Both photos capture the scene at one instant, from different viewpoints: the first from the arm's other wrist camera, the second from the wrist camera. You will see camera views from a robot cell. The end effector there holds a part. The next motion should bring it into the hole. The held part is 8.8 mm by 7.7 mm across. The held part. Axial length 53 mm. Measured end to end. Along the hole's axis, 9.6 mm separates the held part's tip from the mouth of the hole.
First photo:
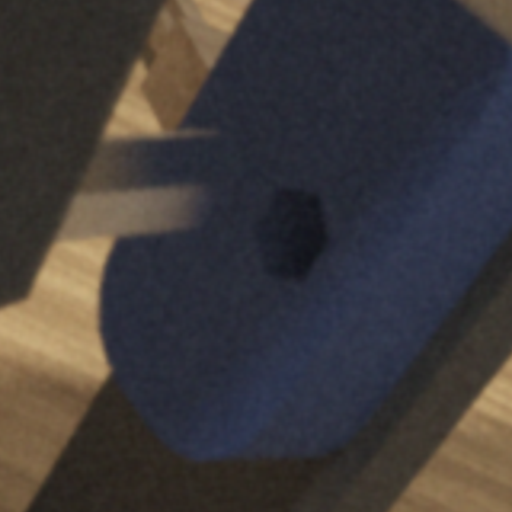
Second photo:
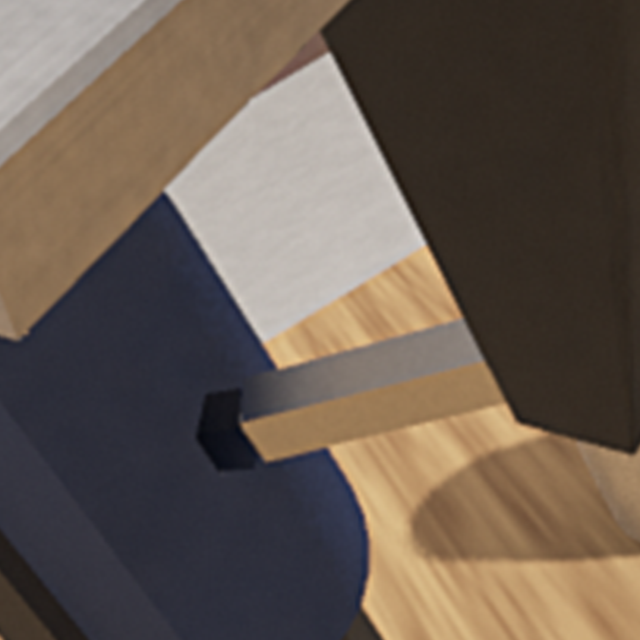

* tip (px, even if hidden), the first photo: [211, 176]
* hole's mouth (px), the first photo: [291, 234]
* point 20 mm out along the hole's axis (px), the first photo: [122, 223]
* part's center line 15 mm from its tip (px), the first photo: [97, 186]
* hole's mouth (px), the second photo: [230, 431]
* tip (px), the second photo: [264, 417]
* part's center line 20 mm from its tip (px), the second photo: [448, 370]
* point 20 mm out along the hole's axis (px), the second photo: [383, 413]
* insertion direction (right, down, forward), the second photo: [-0.80, 0.01, 0.59]
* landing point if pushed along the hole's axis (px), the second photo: [194, 426]
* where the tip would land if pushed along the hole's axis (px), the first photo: [289, 183]

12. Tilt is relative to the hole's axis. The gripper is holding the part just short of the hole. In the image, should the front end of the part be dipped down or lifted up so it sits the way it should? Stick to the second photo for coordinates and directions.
up

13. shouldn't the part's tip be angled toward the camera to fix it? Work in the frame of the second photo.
no

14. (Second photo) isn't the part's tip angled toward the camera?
yes

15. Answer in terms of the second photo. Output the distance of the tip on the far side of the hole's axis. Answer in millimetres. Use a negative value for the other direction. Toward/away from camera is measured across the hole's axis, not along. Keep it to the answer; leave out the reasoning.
-4.5

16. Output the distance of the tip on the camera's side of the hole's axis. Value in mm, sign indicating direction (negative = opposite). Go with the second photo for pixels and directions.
4.5

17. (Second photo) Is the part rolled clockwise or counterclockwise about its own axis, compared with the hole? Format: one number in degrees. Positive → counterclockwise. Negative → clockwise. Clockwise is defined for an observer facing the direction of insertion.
2

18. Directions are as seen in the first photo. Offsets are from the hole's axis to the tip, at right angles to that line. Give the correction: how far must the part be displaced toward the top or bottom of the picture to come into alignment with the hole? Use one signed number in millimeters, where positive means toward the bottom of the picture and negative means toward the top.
+4.5 mm

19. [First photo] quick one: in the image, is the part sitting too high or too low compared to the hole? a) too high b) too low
a

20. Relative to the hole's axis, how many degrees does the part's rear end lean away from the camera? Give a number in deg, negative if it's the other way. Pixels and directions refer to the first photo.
-9
